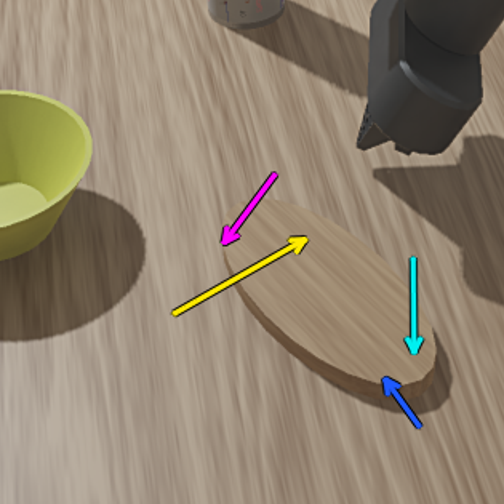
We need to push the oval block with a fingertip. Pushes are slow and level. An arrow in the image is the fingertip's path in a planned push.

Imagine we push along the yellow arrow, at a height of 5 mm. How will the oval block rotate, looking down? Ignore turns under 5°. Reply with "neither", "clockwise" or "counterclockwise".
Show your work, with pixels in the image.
The push goes from (174, 313) to (304, 239).
In the image, it goes mostly right.
The center of mass is at (323, 293).
The push's line passes above the center of mass.
Pushing right, above the center of mass, turns it clockwise.
Answer: clockwise
